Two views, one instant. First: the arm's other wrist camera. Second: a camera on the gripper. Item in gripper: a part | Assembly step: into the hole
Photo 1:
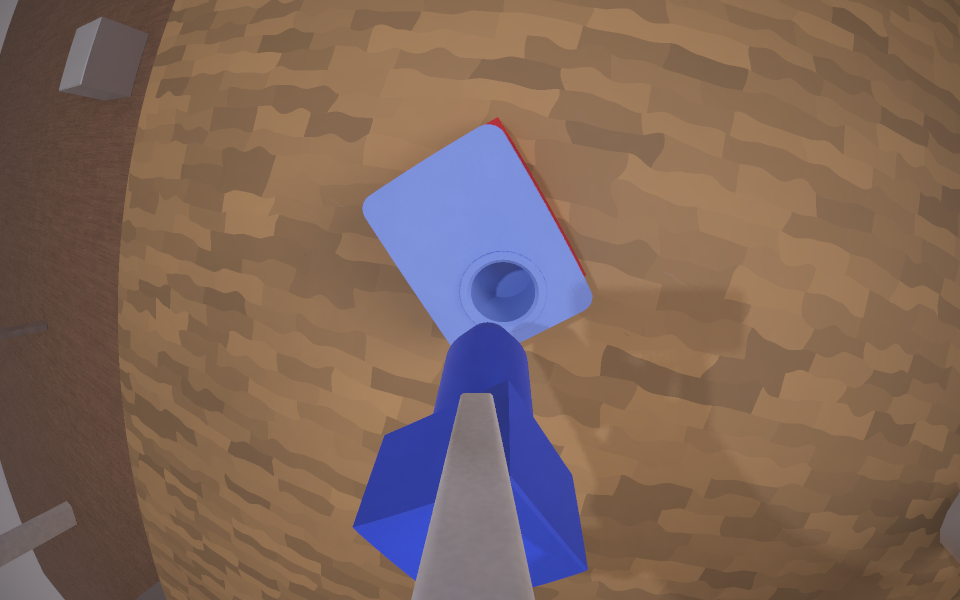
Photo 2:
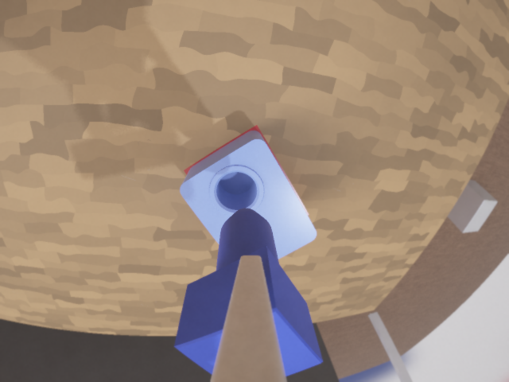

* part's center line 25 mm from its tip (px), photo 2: x=247, y=251
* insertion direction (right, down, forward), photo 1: [0.06, -0.38, 0.92]
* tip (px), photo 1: x=487, y=342
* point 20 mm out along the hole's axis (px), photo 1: x=502, y=316
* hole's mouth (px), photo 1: x=502, y=294
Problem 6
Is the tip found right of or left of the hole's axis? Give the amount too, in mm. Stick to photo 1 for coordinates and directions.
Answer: left, 3.8 mm
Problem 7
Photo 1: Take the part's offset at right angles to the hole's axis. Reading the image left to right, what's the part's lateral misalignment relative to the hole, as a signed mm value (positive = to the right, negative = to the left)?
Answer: -3.8 mm
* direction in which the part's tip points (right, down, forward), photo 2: [-0.04, -0.39, 0.92]
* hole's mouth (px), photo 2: x=236, y=192
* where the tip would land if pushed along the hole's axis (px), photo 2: x=243, y=191
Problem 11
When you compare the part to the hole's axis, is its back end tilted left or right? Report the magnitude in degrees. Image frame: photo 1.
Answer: right, 1 deg
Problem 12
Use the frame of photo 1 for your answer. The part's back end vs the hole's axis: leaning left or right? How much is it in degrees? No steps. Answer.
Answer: right, 1 deg
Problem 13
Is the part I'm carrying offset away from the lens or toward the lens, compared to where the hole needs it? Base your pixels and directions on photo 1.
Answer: It's offset away from the lens.
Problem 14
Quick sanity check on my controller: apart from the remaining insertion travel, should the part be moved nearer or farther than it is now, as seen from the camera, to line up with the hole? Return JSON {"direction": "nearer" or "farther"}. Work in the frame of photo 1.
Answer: {"direction": "nearer"}
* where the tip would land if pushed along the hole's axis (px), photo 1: x=492, y=295
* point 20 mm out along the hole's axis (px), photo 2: x=237, y=206
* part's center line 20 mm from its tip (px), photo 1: x=485, y=378
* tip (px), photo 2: x=245, y=220
